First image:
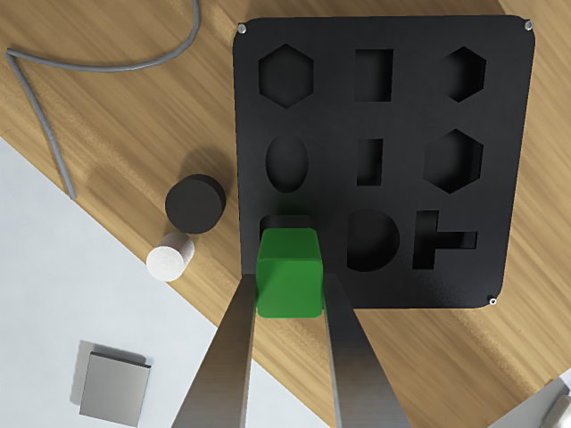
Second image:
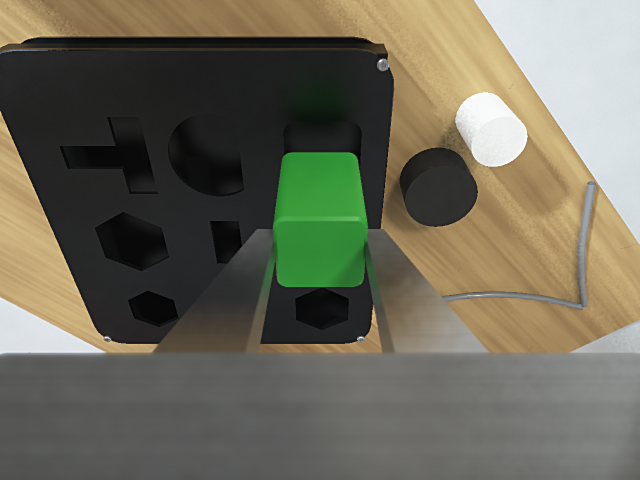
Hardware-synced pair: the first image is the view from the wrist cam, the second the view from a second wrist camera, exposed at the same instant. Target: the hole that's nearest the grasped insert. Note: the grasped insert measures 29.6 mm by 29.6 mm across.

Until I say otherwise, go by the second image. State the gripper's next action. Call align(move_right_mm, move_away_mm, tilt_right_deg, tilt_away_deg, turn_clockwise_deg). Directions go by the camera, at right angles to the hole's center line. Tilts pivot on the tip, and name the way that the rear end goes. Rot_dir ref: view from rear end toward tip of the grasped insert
align(1.1, -1.0, 0, 0, 0)
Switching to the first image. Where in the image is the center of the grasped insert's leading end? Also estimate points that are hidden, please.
(289, 253)
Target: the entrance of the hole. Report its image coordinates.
(287, 241)
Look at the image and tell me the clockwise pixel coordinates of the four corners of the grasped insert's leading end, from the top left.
(264, 229), (314, 229), (314, 276), (265, 276)
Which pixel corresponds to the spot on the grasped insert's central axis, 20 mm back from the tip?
(289, 267)
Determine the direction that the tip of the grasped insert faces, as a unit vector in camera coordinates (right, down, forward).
[0.01, -0.25, 0.97]
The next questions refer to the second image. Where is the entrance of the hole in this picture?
(322, 157)
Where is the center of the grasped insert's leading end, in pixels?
(319, 184)
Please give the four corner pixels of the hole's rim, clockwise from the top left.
(282, 121), (362, 121), (358, 190), (286, 190)
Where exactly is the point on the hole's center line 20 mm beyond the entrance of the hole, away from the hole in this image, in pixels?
(322, 180)
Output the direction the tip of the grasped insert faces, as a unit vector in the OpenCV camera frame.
[0.00, -0.59, 0.80]
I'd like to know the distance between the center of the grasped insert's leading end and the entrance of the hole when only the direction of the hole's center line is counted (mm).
22
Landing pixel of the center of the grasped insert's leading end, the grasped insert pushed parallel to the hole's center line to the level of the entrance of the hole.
(319, 159)
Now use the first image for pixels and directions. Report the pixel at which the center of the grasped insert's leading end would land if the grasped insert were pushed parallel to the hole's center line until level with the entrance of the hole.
(289, 240)
